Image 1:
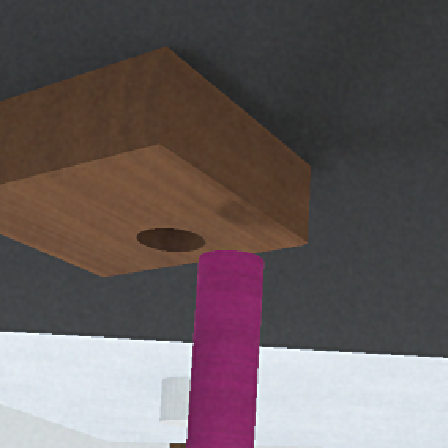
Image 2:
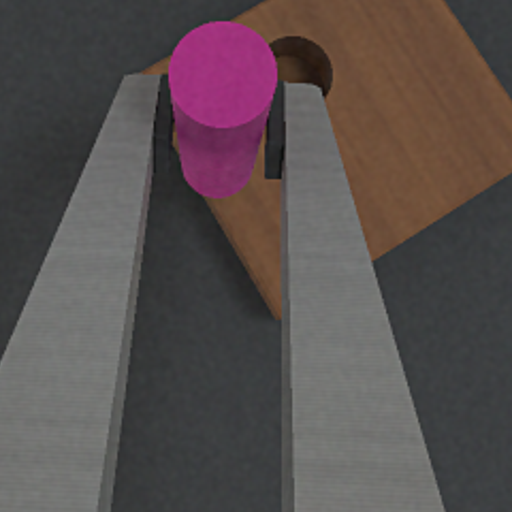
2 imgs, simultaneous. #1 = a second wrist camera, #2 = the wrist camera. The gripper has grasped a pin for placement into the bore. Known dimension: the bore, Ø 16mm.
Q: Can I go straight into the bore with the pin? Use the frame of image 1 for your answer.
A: Not yet. Shift the pin 13.3 mm left and 20.4 mm farther from the camera. Then slide it straight in.

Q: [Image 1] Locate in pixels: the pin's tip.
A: (231, 260)

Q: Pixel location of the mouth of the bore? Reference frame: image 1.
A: (171, 240)

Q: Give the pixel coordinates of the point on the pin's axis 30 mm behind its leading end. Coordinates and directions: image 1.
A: (222, 403)

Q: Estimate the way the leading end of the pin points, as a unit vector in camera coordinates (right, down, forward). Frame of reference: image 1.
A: [0.06, -0.99, 0.15]

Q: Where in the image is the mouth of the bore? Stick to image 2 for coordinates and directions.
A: (293, 74)

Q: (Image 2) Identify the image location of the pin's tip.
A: (217, 161)

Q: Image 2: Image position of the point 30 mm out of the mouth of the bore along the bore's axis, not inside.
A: (304, 37)

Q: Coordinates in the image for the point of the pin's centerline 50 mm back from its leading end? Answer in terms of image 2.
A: (220, 112)

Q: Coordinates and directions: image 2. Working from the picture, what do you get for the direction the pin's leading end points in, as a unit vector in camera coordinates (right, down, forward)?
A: [-0.04, 0.29, 0.96]

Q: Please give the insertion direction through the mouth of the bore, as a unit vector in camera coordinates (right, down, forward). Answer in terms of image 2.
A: [-0.04, 0.29, 0.96]

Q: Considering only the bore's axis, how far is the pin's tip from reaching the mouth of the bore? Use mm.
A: 10.6 mm

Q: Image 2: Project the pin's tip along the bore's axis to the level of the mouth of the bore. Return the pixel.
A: (217, 169)

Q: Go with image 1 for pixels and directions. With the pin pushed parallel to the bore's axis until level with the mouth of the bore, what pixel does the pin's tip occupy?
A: (234, 211)
